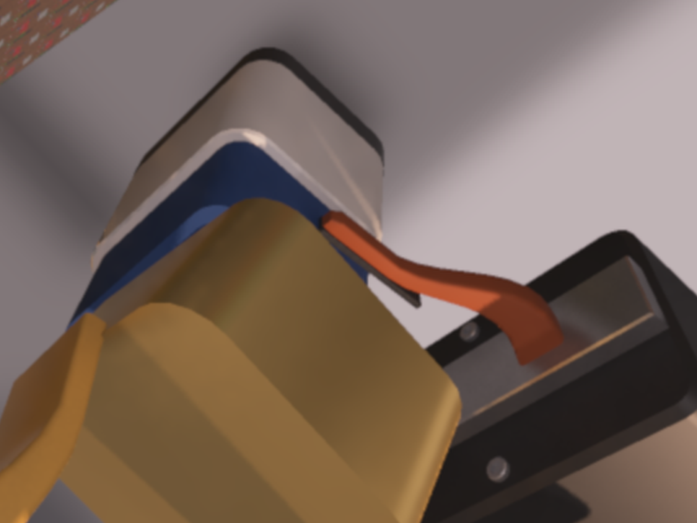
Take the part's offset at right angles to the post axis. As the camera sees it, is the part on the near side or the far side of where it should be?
the near side
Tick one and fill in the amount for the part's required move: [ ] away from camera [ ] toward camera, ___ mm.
Away from camera, 16.4 mm
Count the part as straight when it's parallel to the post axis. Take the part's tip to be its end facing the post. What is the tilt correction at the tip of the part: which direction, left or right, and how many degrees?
Left, 18°
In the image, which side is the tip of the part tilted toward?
Right
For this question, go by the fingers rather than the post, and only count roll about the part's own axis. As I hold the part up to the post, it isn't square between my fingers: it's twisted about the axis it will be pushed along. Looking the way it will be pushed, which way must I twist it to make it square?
Clockwise
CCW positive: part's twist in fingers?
+3°
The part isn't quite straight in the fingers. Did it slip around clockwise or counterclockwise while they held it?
It slipped around counterclockwise, 3 degrees.
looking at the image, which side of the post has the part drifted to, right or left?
right
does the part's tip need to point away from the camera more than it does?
yes
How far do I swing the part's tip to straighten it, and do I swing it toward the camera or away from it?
7°, away from the camera
